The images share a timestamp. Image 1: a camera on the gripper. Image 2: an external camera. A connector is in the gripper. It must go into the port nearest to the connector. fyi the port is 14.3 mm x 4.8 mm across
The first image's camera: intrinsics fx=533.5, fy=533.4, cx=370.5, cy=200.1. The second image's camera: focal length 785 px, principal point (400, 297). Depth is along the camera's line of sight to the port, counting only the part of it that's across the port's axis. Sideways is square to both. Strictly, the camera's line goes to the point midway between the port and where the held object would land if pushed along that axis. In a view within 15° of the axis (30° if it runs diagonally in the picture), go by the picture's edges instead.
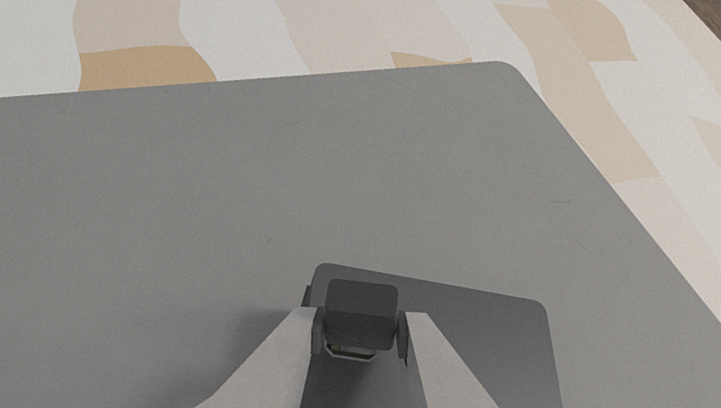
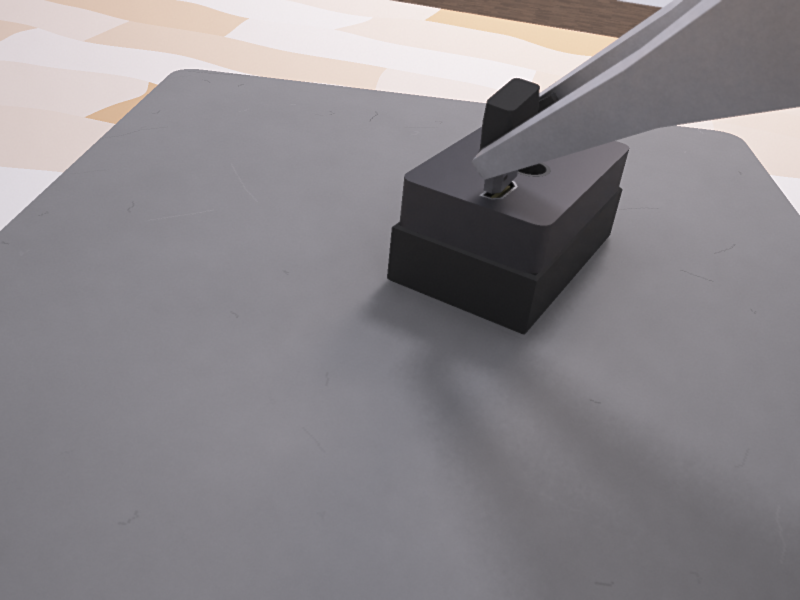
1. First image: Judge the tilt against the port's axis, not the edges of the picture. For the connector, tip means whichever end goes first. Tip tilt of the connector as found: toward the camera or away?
As found, the tip is tilted 6° away from the camera.

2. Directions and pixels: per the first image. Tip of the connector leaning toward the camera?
No

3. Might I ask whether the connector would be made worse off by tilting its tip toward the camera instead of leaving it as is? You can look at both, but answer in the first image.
No

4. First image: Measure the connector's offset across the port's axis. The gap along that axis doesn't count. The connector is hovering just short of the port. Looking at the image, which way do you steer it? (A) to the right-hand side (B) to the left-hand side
B

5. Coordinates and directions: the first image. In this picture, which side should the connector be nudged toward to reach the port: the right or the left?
It should be nudged toward the left.

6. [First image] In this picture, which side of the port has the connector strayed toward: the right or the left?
It has strayed toward the right.

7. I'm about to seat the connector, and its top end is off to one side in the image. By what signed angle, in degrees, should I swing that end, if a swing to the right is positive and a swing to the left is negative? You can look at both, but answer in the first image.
10°

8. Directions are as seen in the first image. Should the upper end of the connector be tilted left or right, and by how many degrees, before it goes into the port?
Right, 10 degrees

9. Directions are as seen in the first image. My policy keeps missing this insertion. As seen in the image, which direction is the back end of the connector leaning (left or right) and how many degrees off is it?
Left, 10 degrees

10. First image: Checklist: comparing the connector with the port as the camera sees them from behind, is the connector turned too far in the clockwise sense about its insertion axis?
Yes

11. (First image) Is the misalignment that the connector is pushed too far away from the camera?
Yes

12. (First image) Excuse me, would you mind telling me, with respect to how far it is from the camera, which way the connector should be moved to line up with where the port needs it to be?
Nearer the camera

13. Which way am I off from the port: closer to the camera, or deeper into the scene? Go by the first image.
Deeper into the scene.
